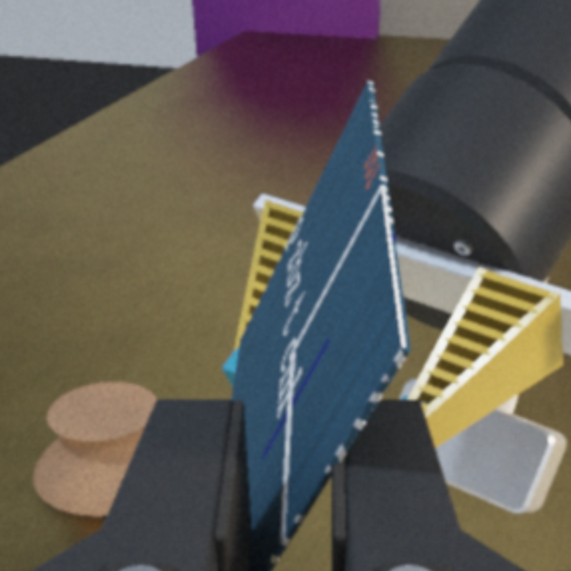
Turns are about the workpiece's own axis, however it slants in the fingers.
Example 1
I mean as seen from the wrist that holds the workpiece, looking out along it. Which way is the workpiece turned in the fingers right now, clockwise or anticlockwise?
clockwise
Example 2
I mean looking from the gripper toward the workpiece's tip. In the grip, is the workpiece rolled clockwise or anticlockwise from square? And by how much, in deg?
clockwise, 26°
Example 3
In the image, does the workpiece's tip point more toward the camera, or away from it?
away
